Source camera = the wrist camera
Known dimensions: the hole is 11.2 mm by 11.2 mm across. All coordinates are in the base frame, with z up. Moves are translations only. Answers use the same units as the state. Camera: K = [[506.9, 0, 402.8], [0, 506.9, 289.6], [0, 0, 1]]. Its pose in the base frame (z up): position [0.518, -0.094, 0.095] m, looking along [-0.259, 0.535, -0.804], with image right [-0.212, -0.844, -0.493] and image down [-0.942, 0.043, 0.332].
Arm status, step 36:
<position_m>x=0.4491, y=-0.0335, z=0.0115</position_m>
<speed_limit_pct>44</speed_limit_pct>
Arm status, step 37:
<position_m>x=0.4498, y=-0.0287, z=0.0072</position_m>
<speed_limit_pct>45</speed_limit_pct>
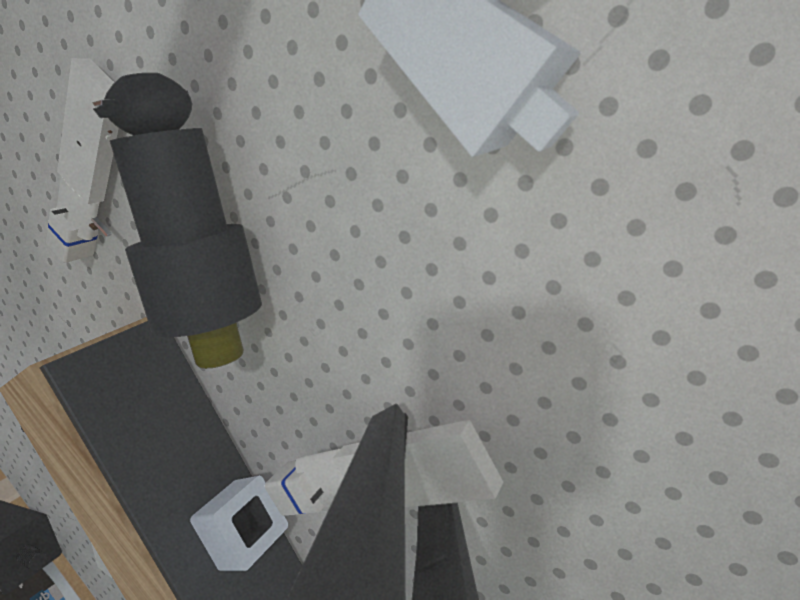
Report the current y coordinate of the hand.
-0.0287 m

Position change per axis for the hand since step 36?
x=0.0007, y=0.0048, z=-0.0043
